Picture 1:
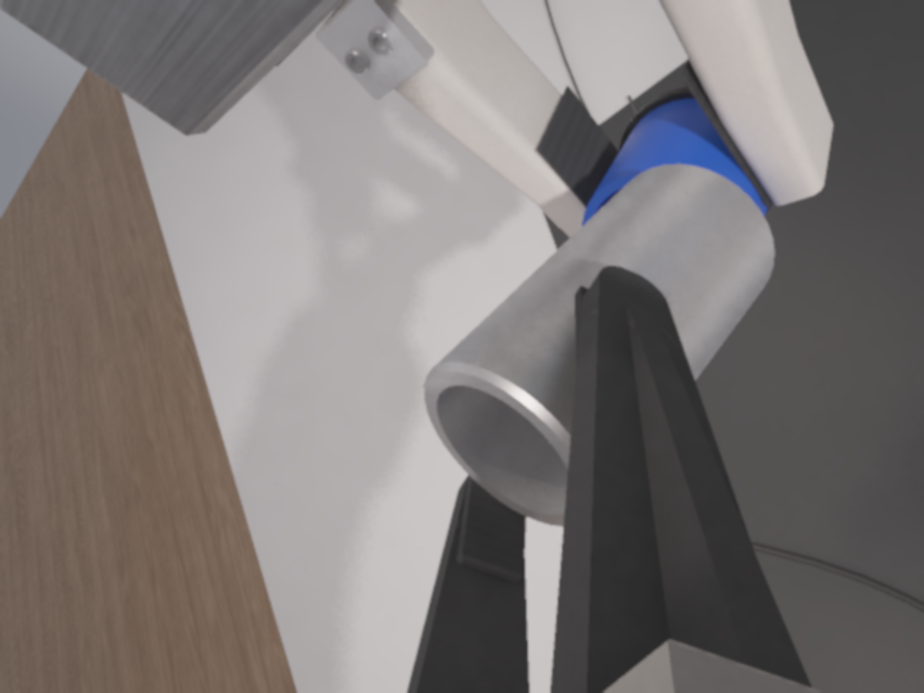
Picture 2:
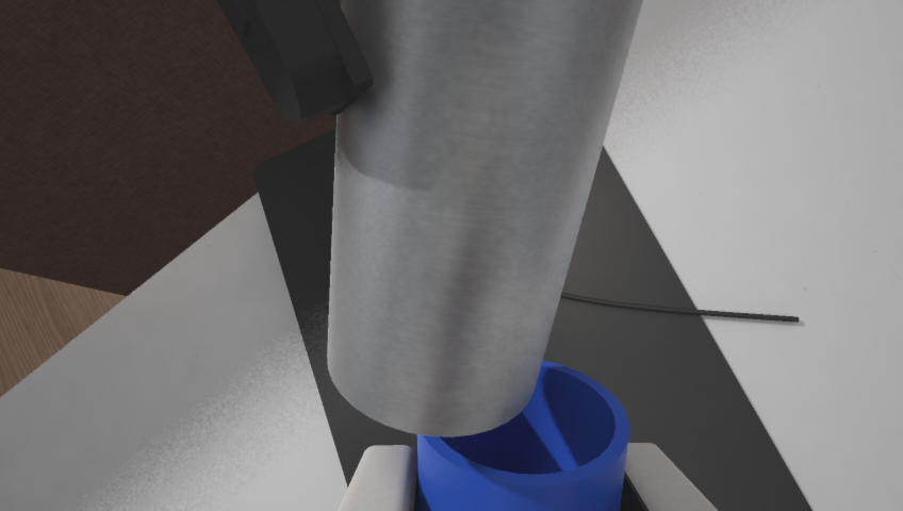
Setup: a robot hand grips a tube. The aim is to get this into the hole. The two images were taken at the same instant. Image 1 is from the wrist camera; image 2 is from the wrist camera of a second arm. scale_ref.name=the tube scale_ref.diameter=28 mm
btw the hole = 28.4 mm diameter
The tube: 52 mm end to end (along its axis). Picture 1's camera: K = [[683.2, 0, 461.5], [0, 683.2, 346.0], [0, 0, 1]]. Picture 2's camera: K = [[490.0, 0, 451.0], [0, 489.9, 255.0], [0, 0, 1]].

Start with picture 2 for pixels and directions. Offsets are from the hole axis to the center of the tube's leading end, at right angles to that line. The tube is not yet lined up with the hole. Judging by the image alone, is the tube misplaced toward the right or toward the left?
Toward the left

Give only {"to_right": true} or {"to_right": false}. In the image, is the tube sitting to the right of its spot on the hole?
{"to_right": false}

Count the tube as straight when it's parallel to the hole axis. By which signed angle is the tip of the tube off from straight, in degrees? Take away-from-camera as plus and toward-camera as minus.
+8°

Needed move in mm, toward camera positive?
-7 mm

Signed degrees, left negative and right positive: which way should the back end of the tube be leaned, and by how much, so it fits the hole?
-9°

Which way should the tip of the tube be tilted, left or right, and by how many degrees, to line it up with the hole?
Right, 9 degrees
